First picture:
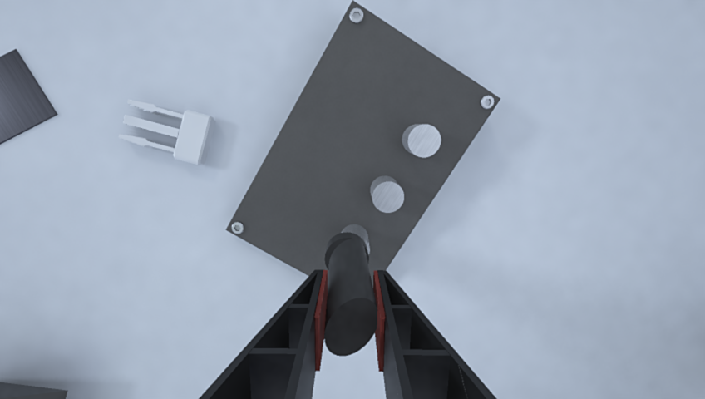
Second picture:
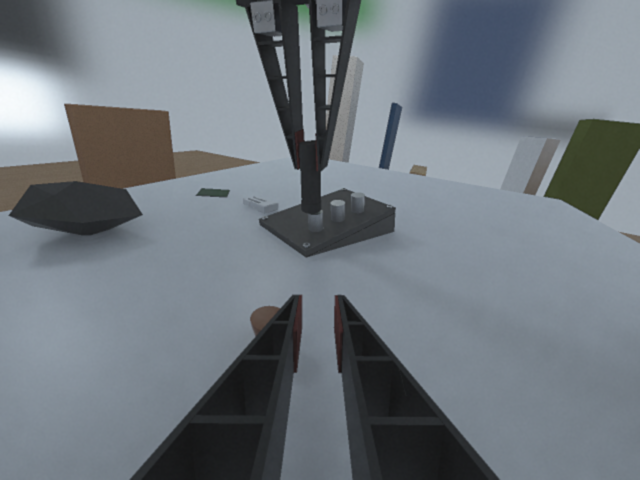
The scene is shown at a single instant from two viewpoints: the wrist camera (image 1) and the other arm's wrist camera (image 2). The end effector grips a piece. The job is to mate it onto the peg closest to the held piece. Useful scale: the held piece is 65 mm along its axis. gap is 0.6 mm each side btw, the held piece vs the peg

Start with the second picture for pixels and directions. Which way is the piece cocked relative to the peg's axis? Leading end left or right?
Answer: left

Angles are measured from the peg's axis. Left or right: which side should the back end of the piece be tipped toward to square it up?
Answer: Left

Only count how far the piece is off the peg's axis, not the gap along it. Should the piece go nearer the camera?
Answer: Yes

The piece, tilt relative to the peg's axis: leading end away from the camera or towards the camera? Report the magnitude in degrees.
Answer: away, 1°

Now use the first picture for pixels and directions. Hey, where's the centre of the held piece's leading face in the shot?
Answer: (346, 252)

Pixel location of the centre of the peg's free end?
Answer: (354, 250)

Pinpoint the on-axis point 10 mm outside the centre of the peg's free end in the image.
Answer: (354, 257)

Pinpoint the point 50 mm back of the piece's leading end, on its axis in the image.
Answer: (349, 302)

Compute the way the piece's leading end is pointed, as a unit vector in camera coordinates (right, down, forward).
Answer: [-0.04, -0.21, 0.98]

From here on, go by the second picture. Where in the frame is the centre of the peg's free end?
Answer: (315, 211)

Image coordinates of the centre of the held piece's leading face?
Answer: (311, 209)

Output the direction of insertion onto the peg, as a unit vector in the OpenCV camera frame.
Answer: [0.03, 0.85, 0.53]

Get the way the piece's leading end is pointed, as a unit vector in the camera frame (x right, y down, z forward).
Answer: [0.00, 0.84, 0.54]

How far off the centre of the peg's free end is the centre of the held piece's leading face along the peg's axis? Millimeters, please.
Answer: 2.4 mm

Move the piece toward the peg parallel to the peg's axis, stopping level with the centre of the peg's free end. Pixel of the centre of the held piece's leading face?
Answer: (311, 211)

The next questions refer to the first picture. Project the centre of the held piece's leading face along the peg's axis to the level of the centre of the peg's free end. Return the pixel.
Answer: (346, 250)
